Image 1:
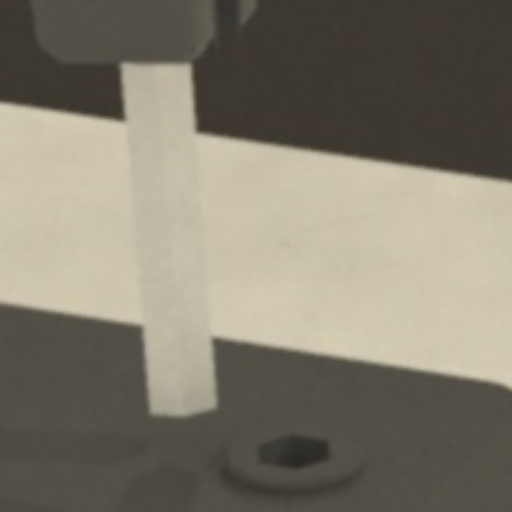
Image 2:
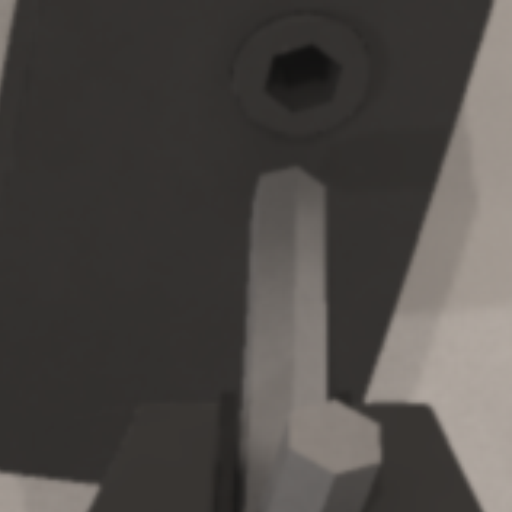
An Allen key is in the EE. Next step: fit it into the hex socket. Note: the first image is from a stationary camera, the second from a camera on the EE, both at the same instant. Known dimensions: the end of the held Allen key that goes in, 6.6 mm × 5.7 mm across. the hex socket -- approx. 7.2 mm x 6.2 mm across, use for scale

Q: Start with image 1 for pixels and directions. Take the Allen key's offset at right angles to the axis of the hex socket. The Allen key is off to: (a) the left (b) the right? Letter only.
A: a

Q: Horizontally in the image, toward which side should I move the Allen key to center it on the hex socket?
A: The right.

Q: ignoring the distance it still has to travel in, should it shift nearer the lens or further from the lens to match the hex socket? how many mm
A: nearer the lens, 4.0 mm

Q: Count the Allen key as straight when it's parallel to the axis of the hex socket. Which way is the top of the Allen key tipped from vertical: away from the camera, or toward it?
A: away

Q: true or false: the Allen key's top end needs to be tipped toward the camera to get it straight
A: true

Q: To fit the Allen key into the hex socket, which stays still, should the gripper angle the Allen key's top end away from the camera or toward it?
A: Angle the top end 8 degrees toward the camera.

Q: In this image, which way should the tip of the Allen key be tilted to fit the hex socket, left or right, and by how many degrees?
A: Left, 2 degrees

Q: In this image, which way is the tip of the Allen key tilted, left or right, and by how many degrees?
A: Right, 2 degrees
